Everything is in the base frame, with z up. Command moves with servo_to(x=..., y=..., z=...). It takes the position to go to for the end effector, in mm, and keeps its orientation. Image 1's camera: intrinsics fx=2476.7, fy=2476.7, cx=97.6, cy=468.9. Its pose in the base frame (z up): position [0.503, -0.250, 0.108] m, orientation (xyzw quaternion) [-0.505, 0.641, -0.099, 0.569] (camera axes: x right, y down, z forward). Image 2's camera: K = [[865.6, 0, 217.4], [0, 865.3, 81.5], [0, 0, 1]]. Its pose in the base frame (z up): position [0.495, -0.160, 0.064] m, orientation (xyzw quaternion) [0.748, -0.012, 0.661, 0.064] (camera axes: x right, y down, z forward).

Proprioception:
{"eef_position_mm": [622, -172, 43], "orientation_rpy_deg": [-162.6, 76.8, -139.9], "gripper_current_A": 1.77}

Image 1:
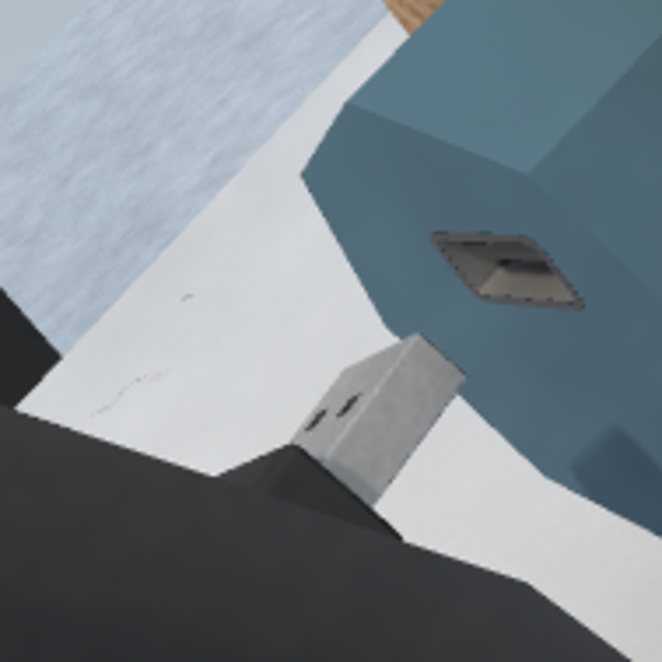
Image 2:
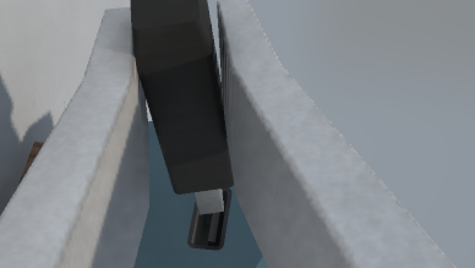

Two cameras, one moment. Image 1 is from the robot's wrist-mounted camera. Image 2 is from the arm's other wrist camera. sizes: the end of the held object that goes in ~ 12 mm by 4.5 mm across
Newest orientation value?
[-162.6, 76.8, -139.9]
